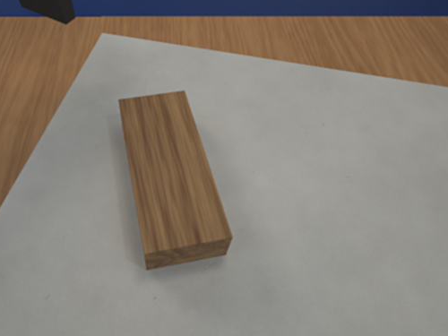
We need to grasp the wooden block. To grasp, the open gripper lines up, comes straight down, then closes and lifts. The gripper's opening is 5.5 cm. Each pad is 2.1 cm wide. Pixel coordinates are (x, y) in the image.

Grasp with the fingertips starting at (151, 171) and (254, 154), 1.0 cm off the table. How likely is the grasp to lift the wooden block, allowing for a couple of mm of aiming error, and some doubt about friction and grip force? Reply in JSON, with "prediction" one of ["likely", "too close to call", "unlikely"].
{"prediction": "unlikely"}
